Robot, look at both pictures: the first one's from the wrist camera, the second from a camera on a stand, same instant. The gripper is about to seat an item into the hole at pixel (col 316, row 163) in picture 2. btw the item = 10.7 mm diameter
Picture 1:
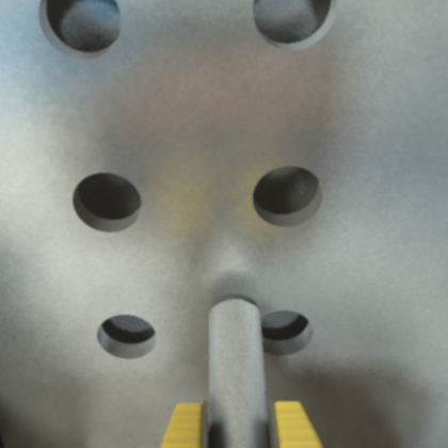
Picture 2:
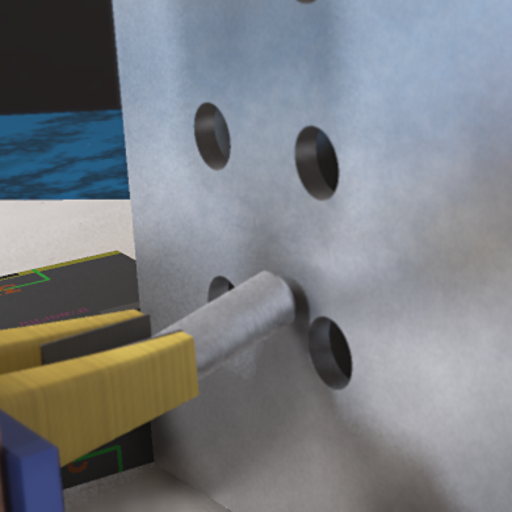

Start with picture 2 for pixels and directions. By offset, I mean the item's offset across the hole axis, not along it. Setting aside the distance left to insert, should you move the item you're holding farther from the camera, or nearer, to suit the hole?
Nearer
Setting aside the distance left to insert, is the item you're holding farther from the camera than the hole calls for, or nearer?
Farther
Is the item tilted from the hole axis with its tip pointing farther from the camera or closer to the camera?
Closer
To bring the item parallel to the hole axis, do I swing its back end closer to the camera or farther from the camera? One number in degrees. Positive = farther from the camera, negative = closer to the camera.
-6
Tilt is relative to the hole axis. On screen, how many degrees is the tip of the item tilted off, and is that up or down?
14°, up
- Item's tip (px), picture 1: x=234, y=310
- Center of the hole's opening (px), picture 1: x=287, y=197
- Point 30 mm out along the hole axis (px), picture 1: x=314, y=299
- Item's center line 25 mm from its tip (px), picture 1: x=239, y=428
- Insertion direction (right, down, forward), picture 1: [0.02, -0.48, 0.88]
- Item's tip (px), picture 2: x=281, y=294
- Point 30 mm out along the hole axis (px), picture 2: x=167, y=198
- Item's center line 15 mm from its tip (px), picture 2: x=215, y=334
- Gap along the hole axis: 2 mm
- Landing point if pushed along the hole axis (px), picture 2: x=292, y=291
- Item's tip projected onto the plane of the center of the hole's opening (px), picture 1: x=233, y=302
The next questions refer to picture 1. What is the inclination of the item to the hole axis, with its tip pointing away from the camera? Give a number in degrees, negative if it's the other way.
-15
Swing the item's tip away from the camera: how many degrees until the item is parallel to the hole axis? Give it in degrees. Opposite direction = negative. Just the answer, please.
15
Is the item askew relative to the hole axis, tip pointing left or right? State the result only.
Right
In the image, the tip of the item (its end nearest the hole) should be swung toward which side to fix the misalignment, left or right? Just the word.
left
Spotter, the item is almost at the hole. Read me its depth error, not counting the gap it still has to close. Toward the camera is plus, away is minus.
-24 mm
